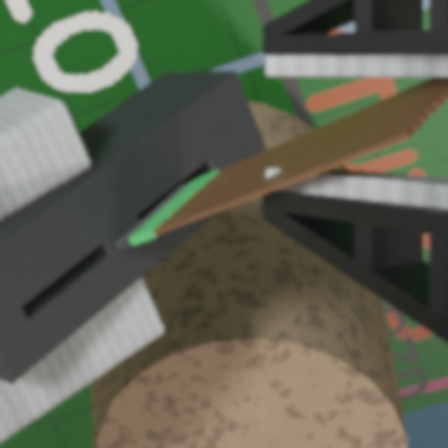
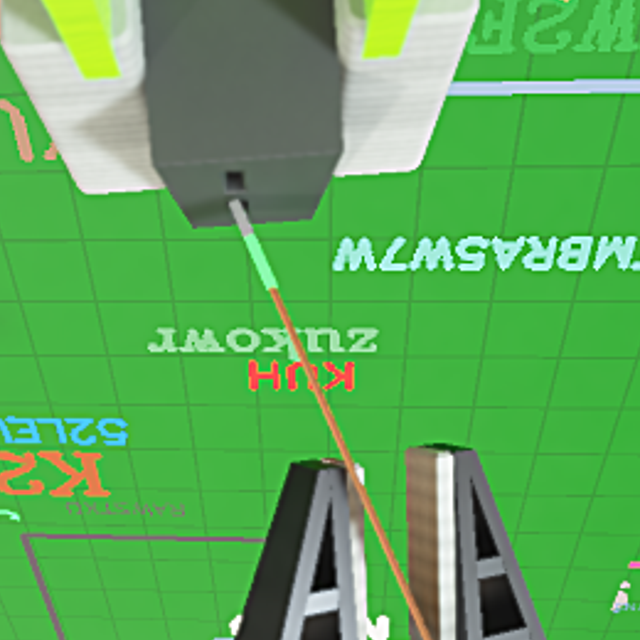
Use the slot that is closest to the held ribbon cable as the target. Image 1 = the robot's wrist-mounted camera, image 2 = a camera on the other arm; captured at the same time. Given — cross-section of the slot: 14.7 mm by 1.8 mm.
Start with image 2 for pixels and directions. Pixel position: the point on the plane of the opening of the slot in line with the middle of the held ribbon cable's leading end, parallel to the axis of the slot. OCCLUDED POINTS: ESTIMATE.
(237, 203)
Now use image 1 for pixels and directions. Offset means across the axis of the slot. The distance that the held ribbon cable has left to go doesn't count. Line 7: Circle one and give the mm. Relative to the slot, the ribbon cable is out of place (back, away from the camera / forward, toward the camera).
Forward, toward the camera, 4.7 mm
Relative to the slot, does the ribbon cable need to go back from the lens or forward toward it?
Back from the lens, 4.7 mm.
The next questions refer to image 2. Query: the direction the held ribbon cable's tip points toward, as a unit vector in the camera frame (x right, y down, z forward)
[-0.41, -0.91, -0.04]
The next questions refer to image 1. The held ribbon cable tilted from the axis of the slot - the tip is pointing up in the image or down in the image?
down
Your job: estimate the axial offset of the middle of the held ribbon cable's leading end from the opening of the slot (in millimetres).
0.5 mm
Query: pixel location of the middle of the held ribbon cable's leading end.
(150, 217)
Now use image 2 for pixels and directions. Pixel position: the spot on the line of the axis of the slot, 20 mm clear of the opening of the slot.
(250, 376)
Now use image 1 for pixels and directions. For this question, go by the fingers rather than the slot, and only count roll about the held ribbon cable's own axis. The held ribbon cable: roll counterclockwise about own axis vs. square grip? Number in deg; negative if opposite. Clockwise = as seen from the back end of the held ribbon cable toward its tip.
32
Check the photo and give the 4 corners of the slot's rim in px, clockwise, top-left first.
(139, 216), (209, 161), (213, 172), (144, 227)
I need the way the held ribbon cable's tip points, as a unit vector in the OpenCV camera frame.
[-0.41, 0.31, 0.86]
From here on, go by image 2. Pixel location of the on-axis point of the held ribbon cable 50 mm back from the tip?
(413, 607)
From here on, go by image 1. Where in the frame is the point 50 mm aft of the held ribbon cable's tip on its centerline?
(396, 116)
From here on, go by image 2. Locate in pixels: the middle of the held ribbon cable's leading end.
(237, 207)
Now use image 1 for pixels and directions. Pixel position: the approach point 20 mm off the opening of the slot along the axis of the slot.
(283, 206)
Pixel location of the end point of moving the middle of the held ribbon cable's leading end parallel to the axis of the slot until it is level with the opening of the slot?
(148, 217)
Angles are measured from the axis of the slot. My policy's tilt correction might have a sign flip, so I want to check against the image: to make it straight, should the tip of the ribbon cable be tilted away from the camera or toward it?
The tip should be tilted toward the camera.
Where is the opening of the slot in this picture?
(177, 193)
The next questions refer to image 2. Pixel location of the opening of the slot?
(238, 209)
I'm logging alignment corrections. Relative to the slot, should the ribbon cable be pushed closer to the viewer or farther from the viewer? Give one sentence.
It should be pushed farther from the viewer.
